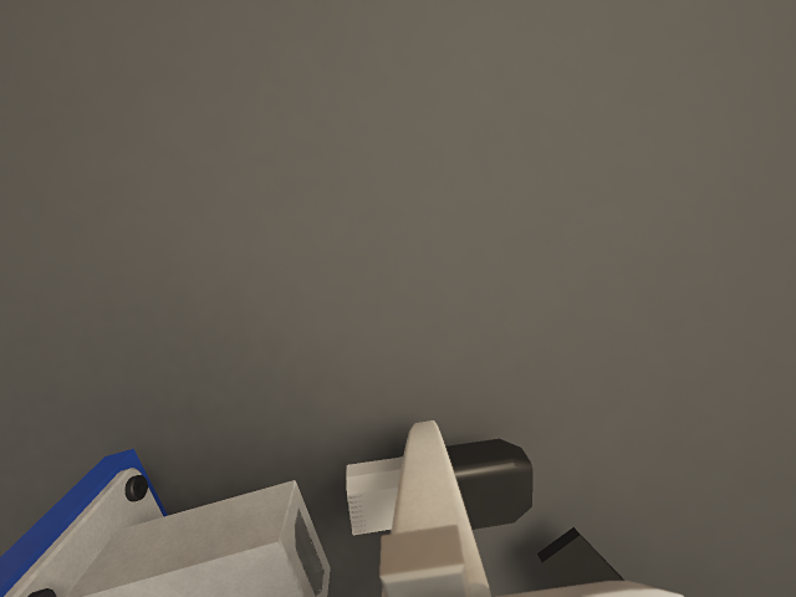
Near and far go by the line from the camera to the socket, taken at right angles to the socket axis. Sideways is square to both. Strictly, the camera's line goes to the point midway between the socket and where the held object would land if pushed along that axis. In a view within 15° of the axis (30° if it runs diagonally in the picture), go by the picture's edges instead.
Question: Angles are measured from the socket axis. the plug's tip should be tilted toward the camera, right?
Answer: no
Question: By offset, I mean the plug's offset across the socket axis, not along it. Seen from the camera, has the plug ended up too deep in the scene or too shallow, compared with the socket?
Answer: Too deep
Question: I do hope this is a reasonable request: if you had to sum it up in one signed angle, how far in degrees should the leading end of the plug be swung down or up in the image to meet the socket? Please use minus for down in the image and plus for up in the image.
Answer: -6°
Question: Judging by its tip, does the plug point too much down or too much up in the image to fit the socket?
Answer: up
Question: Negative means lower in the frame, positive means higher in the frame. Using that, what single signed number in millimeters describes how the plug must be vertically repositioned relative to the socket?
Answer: -9.3 mm
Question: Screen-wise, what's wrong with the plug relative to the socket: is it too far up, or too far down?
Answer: It's too far up on the screen.
